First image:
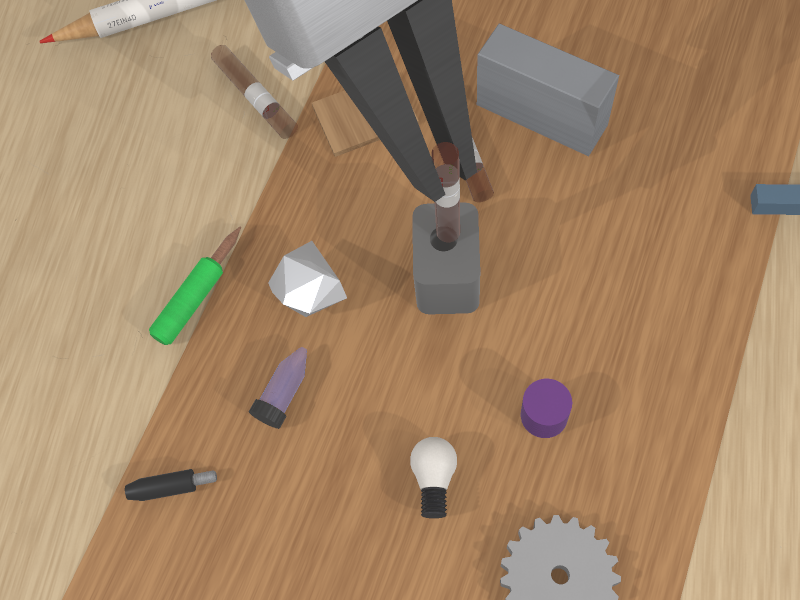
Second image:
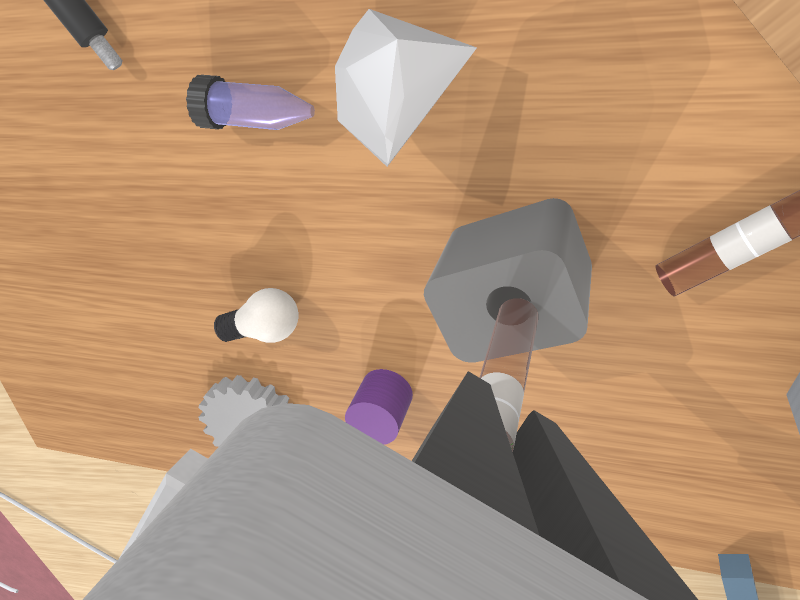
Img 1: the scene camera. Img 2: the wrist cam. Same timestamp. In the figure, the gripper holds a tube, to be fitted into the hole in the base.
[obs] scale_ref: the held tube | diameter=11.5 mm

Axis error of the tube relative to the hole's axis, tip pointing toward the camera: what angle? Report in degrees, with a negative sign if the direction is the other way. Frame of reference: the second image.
0

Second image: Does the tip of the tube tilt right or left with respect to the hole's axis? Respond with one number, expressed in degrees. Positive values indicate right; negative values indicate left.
0

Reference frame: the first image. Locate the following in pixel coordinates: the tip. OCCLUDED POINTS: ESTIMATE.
(448, 232)

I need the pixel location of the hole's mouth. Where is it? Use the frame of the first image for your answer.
(443, 238)

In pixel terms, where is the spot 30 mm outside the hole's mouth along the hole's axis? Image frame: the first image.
(442, 208)

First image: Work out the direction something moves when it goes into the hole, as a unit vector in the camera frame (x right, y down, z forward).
[0.06, 0.40, 0.91]

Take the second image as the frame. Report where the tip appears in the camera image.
(518, 313)

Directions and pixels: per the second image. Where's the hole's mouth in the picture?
(509, 306)

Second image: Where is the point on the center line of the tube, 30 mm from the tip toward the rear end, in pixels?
(503, 378)

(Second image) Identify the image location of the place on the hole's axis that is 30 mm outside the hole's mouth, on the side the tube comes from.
(492, 369)

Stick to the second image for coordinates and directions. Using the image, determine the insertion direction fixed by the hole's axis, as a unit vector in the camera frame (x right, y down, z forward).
[0.29, -0.53, 0.80]

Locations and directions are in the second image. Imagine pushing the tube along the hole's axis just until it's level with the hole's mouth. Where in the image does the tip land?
(519, 310)

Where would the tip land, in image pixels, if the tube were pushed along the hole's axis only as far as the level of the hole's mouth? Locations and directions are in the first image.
(448, 234)
